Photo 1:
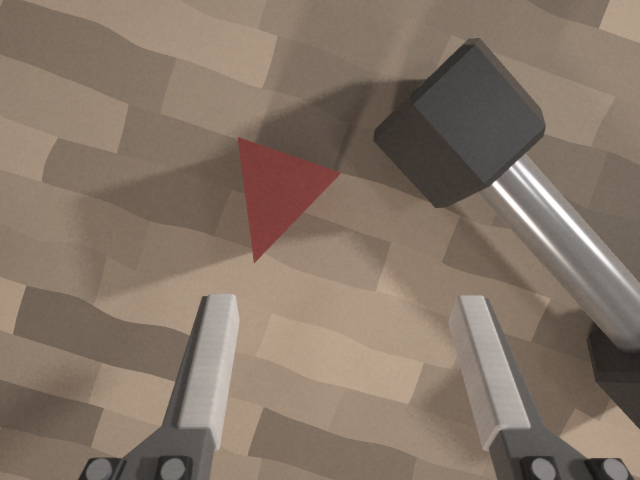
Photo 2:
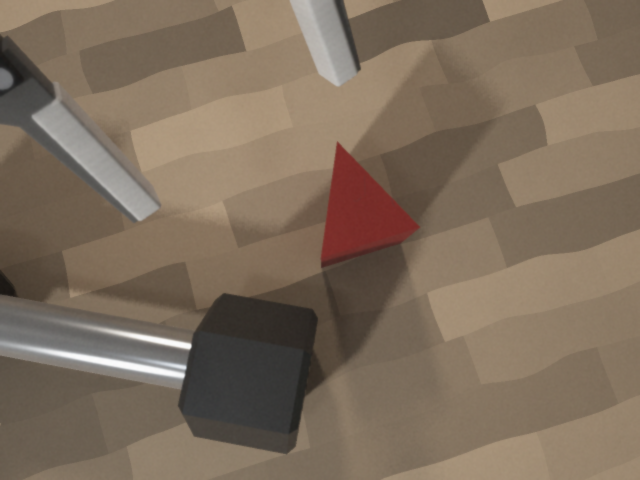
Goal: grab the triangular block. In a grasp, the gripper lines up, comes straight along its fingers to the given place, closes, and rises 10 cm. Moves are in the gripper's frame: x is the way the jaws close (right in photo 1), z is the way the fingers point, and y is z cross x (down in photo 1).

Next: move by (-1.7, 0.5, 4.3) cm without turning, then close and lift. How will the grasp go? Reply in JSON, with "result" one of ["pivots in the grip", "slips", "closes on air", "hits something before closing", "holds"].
{"result": "slips"}
